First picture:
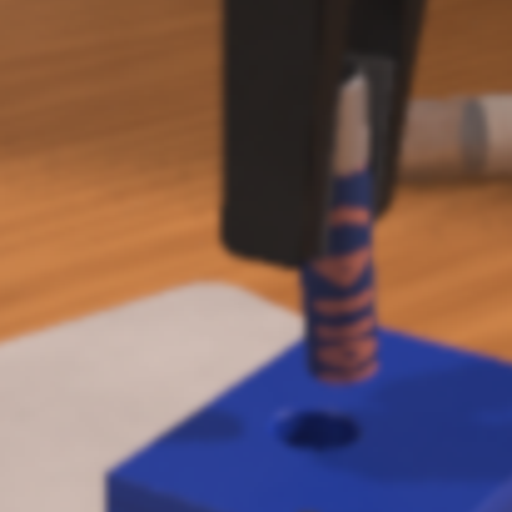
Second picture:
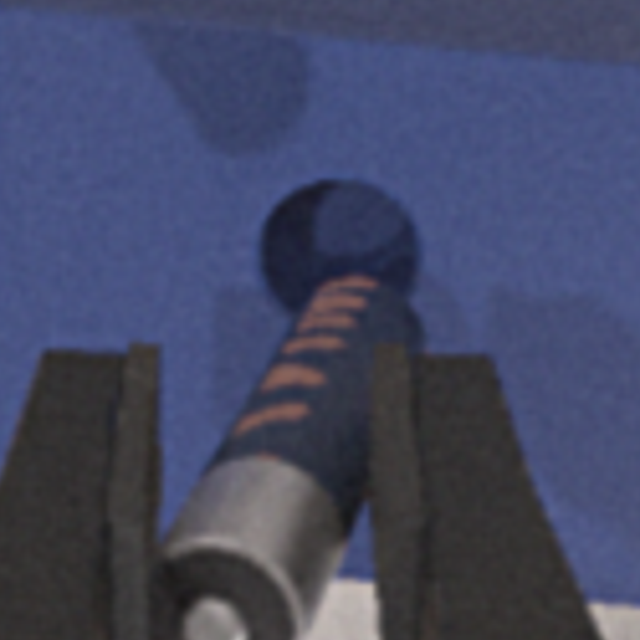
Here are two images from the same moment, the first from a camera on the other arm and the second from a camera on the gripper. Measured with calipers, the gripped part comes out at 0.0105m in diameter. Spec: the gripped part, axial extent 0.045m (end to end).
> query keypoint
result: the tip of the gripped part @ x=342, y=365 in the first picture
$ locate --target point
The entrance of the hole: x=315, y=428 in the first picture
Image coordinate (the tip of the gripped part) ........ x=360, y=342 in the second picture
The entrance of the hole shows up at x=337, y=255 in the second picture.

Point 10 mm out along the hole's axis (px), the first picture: x=318, y=366
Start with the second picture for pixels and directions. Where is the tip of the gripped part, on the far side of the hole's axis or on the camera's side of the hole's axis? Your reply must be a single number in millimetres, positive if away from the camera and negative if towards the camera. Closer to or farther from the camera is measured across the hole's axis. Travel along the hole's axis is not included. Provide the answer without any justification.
2.8
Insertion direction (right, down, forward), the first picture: [0.00, 0.85, 0.53]
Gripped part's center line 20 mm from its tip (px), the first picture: x=334, y=242
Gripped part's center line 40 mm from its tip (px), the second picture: x=233, y=589
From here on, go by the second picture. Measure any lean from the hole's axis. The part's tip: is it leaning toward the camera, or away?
away
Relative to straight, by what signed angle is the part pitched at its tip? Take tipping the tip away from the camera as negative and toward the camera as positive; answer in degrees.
-3°
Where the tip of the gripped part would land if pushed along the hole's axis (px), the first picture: x=338, y=427
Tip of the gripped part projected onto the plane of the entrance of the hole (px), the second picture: x=363, y=288
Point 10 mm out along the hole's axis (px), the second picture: x=334, y=308
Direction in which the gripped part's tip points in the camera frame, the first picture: [0.14, 0.77, 0.63]
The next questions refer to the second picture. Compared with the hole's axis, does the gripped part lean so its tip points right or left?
Right
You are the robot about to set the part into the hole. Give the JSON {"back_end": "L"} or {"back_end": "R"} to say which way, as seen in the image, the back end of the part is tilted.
{"back_end": "L"}
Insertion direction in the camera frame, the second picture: [0.04, -0.46, 0.89]
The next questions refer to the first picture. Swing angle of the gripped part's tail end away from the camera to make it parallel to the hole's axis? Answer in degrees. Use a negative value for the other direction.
8
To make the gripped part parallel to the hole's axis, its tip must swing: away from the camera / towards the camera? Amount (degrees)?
Towards, 8°
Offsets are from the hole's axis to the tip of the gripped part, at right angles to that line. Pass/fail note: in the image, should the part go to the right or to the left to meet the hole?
To the left
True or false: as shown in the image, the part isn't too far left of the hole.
True
